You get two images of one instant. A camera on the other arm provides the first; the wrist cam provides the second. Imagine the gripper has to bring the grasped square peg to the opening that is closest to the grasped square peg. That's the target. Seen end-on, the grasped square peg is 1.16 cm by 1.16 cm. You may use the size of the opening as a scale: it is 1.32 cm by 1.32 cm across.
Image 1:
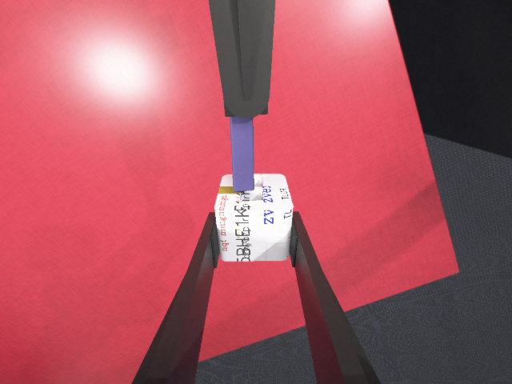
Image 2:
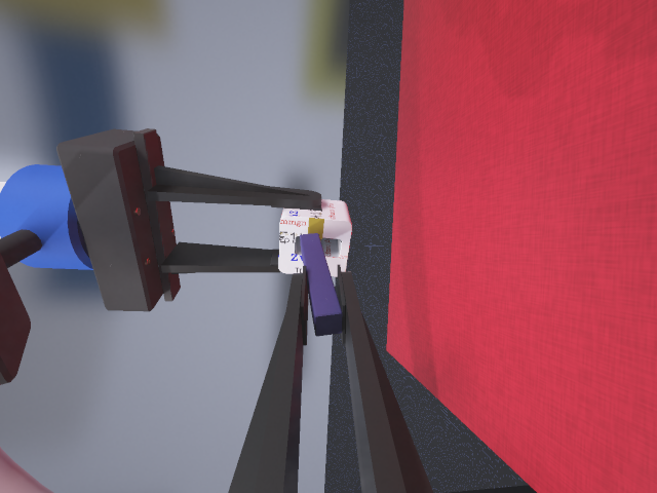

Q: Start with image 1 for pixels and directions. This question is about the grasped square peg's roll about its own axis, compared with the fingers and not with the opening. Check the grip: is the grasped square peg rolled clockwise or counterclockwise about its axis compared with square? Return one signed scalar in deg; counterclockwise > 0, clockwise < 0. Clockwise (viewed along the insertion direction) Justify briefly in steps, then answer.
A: Across its tip, its midline runs from [234, 188] to [252, 187]
Square in the fingers, that would run from [234, 188] to [252, 187]
So it's rolled about 0°
Answer: 0
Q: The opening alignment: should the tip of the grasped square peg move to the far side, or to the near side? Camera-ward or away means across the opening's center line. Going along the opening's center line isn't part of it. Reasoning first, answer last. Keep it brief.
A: Image 1: tip at [243, 187], opening at [252, 194]
Image 2: tip at [309, 241], opening at [305, 246]
Let g be the gap along the axis, d the offset away from image 1's camera, and s the offset to the right in image 1
s ≈ -4.9 mm
In image 1 it looks 3.9 mm out along the axis: 0.87 g + 0.49 d + 0.01 s = 3.9
In image 2 it looks 2.4 mm across the axis (right is positive): 1.0 d + 0.02 s = 2.4
Solving: g = 3.1 mm, d = 2.5 mm
Answer: near side
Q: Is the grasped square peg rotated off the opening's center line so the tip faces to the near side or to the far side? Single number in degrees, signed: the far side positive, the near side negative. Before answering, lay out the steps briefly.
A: Tip at [243, 187]
30 mm back along its center line: [241, 134]
If it were straight, that would be at [241, 136]
The difference has a component of 2.0 px to the far side
At about 0.53 px/mm, that's 2.0 / 0.53 = 3.8 mm
Its back end leans asin(3.8 / 30) = 7° that way, so its tip points to the near side
Answer: -7
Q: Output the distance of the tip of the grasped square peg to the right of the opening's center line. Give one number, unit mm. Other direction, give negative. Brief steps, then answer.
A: Tip at [243, 187], opening at [252, 194]
Gap along the axis ≈ 3.2 mm
Pushed straight in, it lands at [243, 192]
Its miss has a component of 8.5 px left
Scale that way ≈ 1.73 px/mm
Offset = 8.5 / 1.73 = 4.9 mm
Answer: -4.9
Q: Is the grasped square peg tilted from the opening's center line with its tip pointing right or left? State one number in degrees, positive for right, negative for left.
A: 0
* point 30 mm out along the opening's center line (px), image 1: [251, 143]
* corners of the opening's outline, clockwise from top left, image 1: [241, 189], [263, 188], [264, 200], [240, 200]
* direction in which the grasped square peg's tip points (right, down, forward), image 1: [0.01, 0.93, 0.37]
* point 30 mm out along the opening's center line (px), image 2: [304, 271]
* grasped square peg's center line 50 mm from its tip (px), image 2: [320, 289]
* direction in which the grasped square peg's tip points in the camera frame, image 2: [-0.16, -0.47, 0.87]
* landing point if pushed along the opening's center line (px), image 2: [309, 239]
